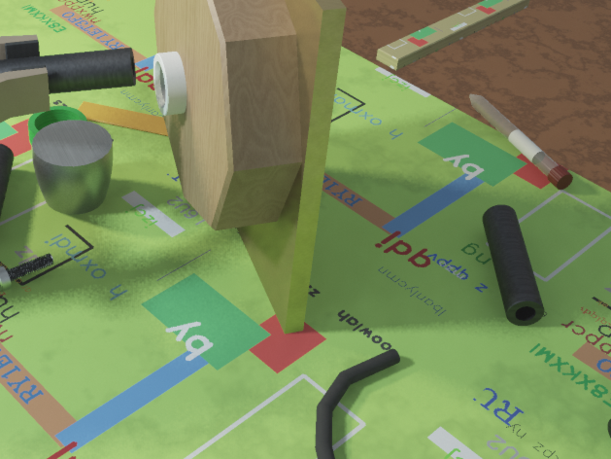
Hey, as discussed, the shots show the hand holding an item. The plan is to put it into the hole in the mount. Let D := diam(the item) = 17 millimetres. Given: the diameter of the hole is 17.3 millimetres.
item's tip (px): x=133, y=66
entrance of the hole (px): x=160, y=84
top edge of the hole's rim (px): x=157, y=65
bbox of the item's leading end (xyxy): [130, 47, 136, 85]
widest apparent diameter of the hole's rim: 39 px
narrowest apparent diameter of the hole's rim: 8 px
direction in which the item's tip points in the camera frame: [1.00, -0.09, -0.04]
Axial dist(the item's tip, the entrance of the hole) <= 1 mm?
no
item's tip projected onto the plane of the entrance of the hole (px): x=160, y=63
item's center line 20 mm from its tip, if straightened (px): x=88, y=71
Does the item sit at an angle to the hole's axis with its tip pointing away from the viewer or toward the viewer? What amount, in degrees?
16 degrees toward
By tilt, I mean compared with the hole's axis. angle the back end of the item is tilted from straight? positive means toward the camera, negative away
-16°
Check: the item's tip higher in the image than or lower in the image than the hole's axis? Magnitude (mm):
9.3 mm higher
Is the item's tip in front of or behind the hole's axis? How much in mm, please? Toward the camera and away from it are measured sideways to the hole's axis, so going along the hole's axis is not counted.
Hard to tell from this view: probably between 13.0 mm in front and 3.0 mm in front. I'd look again from closer, or from another side.
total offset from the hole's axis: 10.9 mm
